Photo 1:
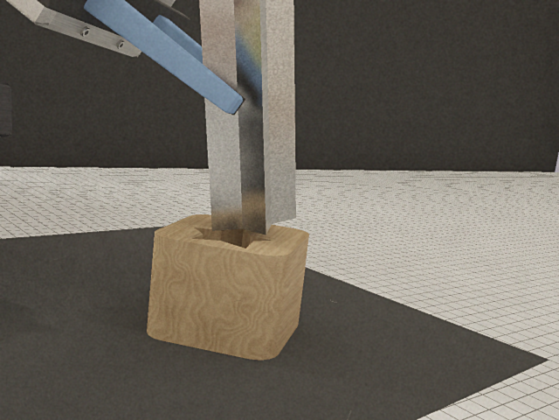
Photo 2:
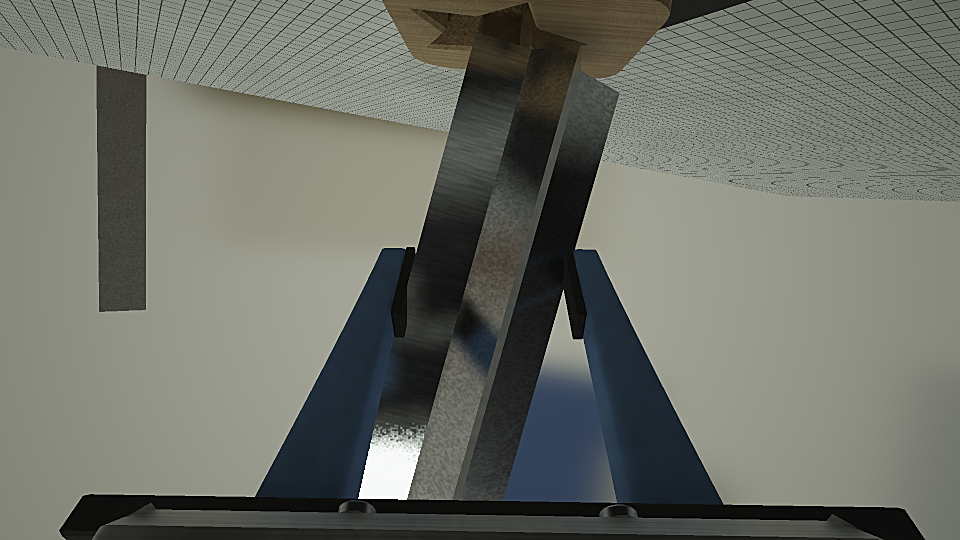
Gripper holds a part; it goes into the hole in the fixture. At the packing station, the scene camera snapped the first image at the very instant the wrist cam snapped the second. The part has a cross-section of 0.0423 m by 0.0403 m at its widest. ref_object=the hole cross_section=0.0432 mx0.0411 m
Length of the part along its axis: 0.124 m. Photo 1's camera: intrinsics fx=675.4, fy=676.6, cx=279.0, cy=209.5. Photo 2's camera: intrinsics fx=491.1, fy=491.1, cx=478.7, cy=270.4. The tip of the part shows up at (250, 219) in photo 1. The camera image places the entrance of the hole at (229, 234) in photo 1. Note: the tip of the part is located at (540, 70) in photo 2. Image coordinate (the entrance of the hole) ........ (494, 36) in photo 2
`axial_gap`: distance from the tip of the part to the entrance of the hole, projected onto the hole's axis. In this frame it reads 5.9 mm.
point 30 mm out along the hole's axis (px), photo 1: (236, 171)
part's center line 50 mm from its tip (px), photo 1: (246, 117)
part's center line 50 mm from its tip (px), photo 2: (491, 248)
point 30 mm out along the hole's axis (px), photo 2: (483, 154)
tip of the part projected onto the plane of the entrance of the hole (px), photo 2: (543, 48)
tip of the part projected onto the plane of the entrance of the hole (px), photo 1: (249, 231)
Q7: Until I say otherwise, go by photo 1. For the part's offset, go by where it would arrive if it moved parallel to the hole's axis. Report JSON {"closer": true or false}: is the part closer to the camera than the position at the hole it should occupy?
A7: {"closer": false}
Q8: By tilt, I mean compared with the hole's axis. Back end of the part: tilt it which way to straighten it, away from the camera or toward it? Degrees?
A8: Away from the camera, 9°
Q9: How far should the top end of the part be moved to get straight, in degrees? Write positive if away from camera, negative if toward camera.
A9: +9°
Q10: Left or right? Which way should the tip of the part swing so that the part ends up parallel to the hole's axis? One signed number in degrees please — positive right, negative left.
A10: -8
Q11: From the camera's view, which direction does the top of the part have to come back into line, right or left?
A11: Right
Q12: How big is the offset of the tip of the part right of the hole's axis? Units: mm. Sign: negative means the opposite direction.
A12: 9.1
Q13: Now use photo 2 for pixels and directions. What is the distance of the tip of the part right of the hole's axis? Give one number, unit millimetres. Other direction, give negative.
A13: 13.2
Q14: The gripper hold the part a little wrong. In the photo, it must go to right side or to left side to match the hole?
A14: Left side
